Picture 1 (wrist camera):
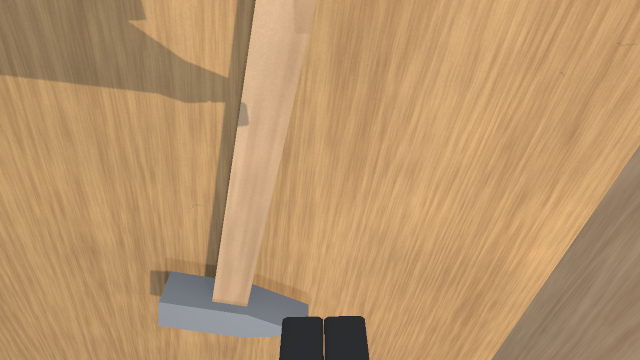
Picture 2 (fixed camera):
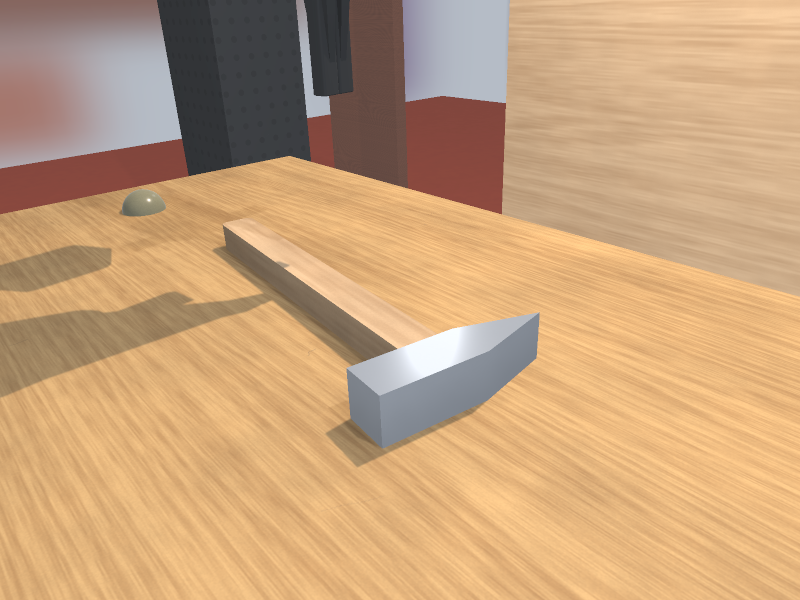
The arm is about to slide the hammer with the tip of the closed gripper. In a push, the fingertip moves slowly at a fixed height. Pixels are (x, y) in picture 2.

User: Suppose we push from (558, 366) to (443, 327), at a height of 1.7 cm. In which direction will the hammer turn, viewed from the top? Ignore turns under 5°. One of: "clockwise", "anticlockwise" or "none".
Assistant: anticlockwise
